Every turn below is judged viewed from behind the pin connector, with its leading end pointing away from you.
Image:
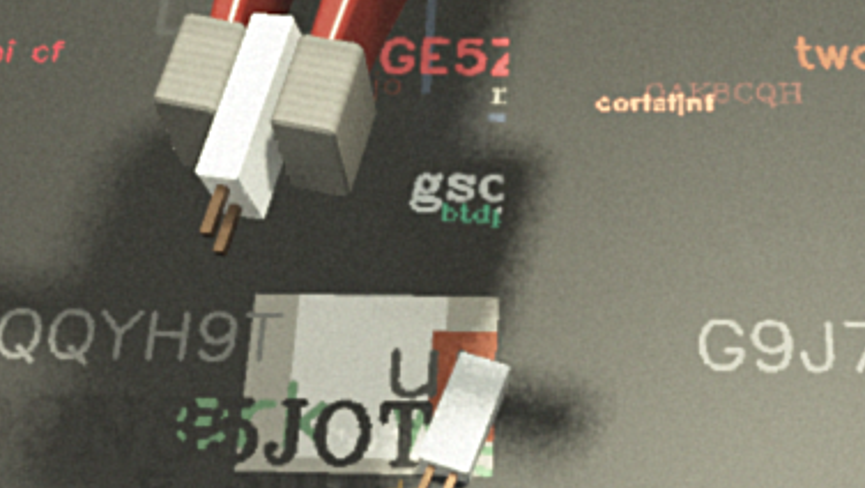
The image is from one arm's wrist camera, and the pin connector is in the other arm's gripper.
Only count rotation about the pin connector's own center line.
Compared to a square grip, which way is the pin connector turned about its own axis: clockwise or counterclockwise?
clockwise
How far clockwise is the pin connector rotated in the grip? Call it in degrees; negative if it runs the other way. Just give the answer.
8
